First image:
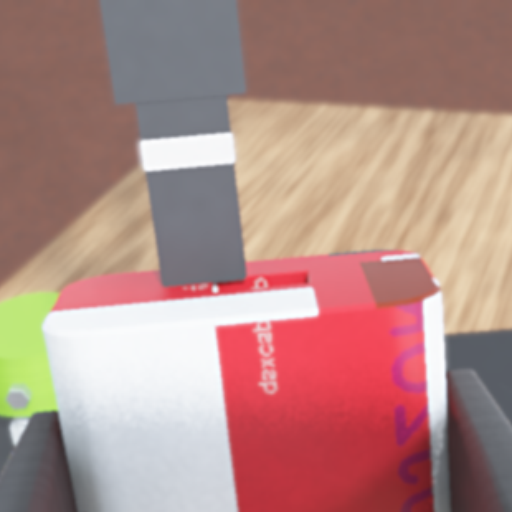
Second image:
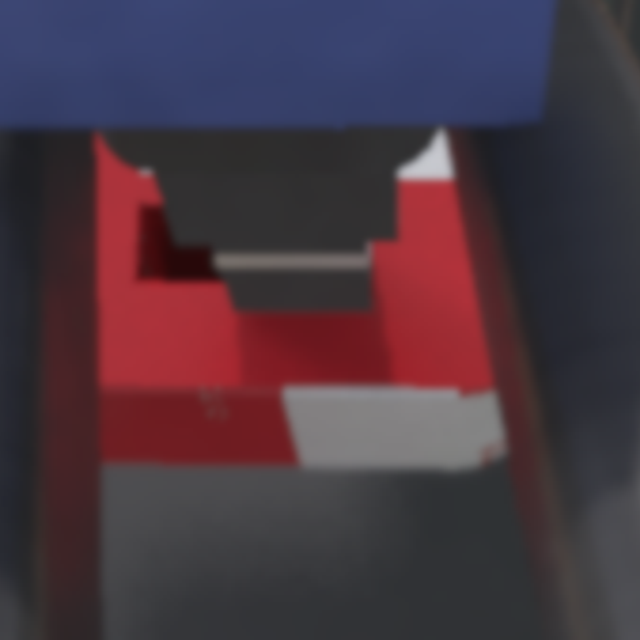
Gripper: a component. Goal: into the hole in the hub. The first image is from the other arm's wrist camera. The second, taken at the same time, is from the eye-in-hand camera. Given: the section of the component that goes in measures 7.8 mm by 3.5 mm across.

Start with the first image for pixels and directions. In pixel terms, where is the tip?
(205, 278)
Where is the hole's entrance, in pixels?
(259, 281)
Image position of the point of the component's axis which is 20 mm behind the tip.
(175, 49)
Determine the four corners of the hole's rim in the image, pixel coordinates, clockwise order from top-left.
(212, 279), (306, 270), (309, 282), (210, 292)
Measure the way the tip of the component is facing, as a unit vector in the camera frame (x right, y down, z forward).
[0.07, 0.91, 0.41]
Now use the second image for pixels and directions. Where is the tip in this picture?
(303, 282)
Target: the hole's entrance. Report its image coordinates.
(216, 244)
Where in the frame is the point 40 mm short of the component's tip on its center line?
(259, 53)
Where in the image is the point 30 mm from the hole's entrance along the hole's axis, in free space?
(165, 77)
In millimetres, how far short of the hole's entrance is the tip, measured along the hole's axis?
0 mm
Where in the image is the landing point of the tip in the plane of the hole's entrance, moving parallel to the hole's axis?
(304, 283)
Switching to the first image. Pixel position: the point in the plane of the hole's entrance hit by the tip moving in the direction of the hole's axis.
(205, 280)
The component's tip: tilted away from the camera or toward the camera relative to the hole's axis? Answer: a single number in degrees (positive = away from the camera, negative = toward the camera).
0.0
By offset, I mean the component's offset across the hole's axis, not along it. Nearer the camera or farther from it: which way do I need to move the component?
Nearer the camera.
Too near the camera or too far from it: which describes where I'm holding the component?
Too far from it.
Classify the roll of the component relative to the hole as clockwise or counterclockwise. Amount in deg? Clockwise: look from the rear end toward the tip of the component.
counterclockwise, 1.1°
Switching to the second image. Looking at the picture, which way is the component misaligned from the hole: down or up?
Down
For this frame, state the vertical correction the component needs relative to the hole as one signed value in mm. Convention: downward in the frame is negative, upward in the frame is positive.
+2 mm
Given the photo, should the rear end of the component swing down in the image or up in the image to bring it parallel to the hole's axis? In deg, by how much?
0.0°
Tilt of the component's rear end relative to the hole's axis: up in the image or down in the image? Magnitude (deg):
0.0°
